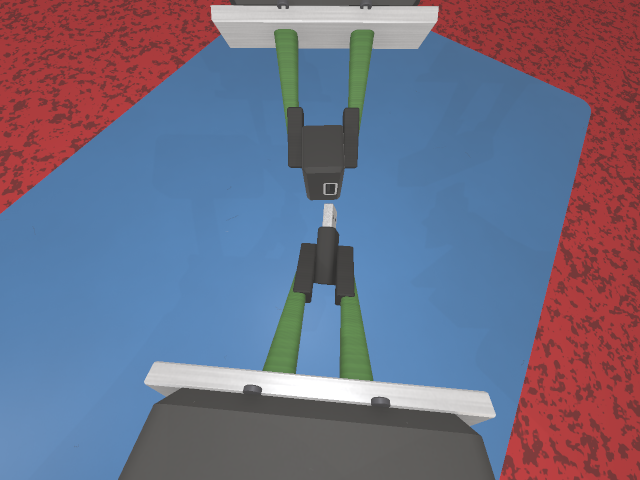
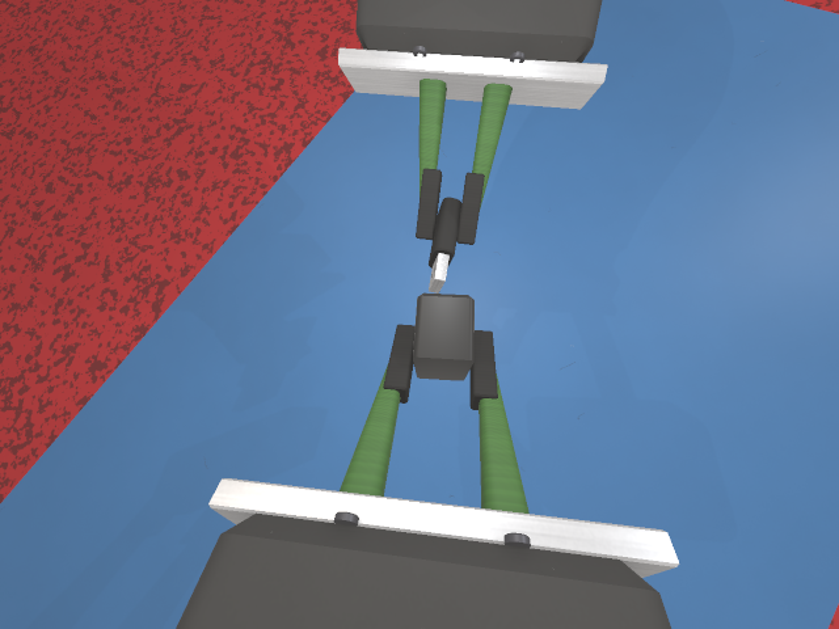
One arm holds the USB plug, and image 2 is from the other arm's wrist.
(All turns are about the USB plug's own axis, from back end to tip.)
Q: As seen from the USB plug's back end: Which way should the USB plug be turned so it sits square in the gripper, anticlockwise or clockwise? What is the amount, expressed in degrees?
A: 12 degrees clockwise
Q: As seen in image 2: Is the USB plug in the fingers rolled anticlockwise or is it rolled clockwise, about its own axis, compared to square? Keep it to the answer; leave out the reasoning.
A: clockwise
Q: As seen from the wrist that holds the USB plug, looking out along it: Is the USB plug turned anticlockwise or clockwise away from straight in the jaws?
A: anticlockwise
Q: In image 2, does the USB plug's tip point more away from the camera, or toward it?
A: toward
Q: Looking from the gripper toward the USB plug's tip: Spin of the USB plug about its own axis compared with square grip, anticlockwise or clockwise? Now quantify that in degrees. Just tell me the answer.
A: 12 degrees anticlockwise
